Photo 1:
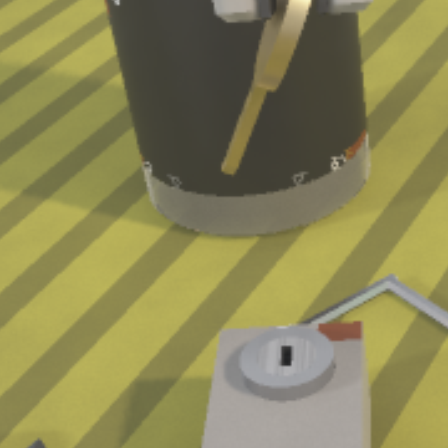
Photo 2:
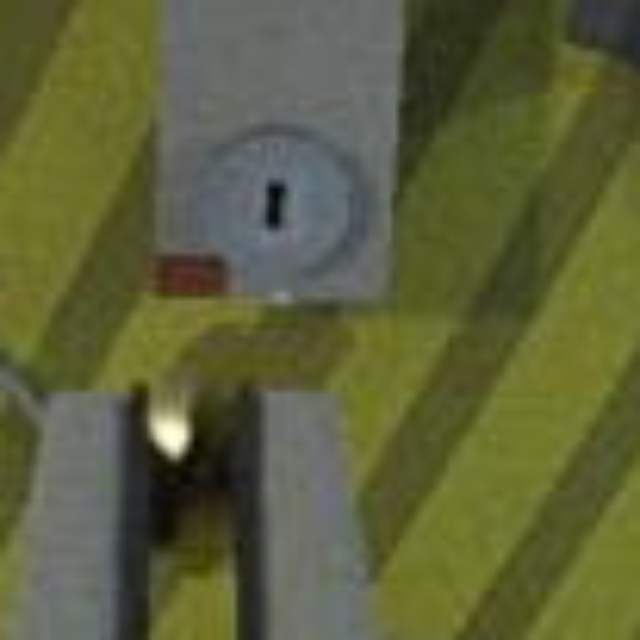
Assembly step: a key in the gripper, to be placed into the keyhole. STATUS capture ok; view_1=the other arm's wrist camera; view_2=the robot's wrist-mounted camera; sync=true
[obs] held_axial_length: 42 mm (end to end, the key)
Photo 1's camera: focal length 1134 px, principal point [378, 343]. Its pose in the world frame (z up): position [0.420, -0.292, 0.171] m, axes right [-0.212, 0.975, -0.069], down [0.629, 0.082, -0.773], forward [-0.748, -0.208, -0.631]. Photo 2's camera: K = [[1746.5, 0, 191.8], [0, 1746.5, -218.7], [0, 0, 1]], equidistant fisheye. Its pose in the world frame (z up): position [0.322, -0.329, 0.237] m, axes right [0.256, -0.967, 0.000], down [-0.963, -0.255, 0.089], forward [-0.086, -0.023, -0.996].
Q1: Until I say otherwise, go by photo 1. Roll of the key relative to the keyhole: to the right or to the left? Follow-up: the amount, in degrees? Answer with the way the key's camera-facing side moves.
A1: Unclear from this view: probably between 9 deg left and 22 deg right. I'd look again from closer, or from another side.
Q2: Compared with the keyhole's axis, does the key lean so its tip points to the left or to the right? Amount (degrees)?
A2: Left, 26 deg
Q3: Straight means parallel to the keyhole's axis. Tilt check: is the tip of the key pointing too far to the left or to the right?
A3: left
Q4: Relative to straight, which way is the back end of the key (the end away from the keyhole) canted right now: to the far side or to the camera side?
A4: Camera side
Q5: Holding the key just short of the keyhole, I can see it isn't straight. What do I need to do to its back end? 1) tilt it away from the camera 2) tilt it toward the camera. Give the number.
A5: 1
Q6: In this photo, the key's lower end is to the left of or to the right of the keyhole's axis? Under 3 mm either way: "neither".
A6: Left
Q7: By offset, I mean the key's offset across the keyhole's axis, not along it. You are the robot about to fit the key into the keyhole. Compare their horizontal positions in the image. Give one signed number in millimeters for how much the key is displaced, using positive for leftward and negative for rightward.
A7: +5.2 mm
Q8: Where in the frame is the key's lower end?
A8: [227, 170]
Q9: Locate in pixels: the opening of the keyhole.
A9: [286, 355]
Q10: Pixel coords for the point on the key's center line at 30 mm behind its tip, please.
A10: [283, 22]
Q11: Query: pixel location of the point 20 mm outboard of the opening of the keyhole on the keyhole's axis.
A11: [273, 275]
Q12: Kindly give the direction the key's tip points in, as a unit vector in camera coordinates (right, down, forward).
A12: [-0.38, 0.71, 0.60]
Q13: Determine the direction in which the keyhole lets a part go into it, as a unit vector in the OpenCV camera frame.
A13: [0.07, 0.77, 0.63]
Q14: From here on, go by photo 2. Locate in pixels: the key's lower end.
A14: [344, 338]
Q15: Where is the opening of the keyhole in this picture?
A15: [274, 205]
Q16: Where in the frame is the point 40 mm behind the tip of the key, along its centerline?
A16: [168, 491]
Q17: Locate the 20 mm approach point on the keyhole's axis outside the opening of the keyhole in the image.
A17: [282, 260]
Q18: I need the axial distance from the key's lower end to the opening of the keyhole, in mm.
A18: 43.4 mm
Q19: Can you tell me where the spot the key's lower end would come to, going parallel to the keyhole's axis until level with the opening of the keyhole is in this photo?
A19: [316, 204]
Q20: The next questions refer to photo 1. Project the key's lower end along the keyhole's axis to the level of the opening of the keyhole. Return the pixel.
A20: [260, 358]
